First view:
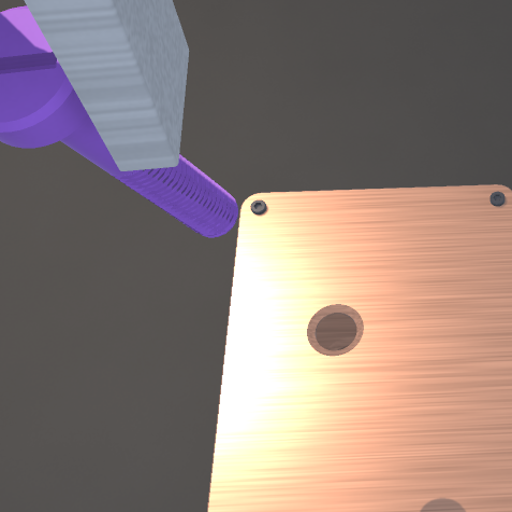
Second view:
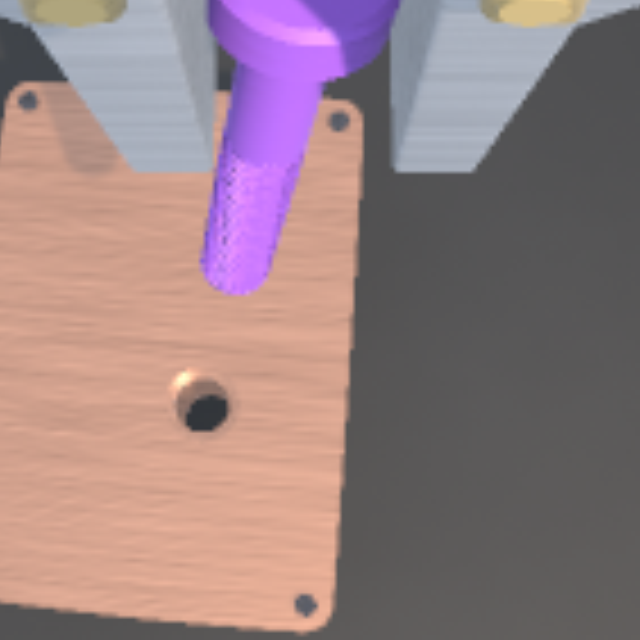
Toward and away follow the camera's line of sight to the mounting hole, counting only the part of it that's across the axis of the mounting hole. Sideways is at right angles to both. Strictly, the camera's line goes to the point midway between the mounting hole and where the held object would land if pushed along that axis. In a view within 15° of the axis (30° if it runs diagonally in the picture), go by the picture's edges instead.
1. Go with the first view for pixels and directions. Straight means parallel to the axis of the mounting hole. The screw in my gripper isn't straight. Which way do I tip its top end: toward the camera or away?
Away from the camera.

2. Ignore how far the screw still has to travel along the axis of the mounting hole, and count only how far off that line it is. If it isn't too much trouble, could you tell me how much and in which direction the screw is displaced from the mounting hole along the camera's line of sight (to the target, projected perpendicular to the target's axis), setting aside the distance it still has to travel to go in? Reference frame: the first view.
3.9 mm toward the camera

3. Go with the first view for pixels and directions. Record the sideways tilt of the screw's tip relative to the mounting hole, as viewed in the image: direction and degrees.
Right, 12°

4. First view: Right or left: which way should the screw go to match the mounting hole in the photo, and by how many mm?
Right, 13.0 mm

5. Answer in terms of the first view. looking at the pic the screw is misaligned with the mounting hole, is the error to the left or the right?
to the left

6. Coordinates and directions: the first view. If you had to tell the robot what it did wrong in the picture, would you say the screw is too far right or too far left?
I'd say it's too far left.
